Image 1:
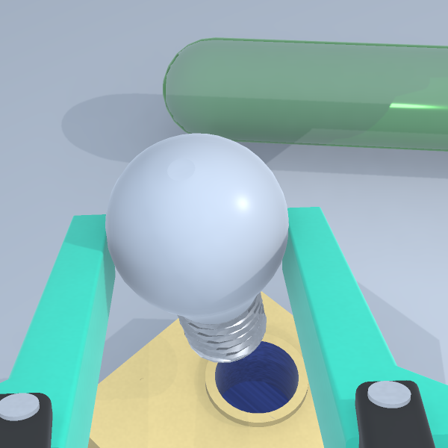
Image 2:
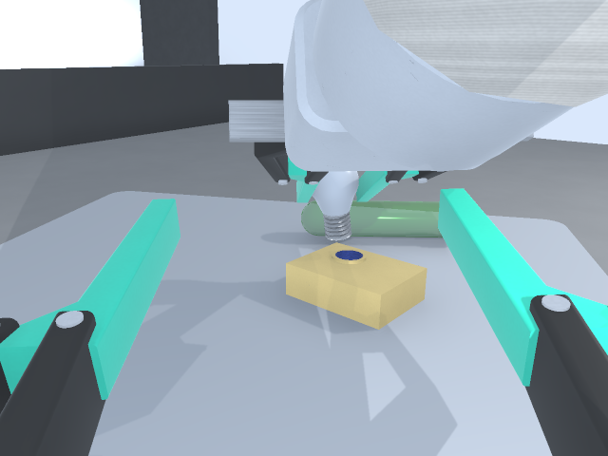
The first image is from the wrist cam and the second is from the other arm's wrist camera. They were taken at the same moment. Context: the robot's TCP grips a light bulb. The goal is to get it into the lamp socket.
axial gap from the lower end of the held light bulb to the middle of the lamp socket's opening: 11.3 mm
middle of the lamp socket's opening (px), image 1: (256, 376)
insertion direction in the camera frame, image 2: [-0.01, 0.95, 0.30]
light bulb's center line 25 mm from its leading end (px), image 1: (207, 260)
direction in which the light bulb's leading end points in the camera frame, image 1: [0.17, 0.54, 0.83]
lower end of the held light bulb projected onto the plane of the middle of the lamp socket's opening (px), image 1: (225, 356)

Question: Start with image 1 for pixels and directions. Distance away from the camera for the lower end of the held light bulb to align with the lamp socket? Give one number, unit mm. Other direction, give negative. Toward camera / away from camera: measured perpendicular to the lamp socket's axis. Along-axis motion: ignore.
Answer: -4.4

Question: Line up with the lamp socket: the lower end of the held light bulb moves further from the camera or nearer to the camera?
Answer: nearer

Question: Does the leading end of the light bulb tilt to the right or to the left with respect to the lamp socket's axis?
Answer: right
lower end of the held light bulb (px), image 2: (338, 235)
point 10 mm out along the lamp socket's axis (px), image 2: (349, 239)

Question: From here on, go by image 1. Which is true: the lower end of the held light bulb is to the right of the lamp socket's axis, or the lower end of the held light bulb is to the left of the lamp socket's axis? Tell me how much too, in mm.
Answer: 6.6 mm left
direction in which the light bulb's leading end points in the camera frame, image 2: [0.12, 0.91, 0.39]
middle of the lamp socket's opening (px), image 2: (349, 255)

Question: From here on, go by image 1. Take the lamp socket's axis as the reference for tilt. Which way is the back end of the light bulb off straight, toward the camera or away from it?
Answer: Toward the camera, by 5.6°.
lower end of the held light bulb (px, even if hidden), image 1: (225, 327)
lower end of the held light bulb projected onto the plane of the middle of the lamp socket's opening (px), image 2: (337, 252)
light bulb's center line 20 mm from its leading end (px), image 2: (335, 205)

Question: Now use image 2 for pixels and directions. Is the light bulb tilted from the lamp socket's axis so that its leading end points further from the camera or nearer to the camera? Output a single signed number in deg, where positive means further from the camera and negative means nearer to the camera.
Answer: 6.4
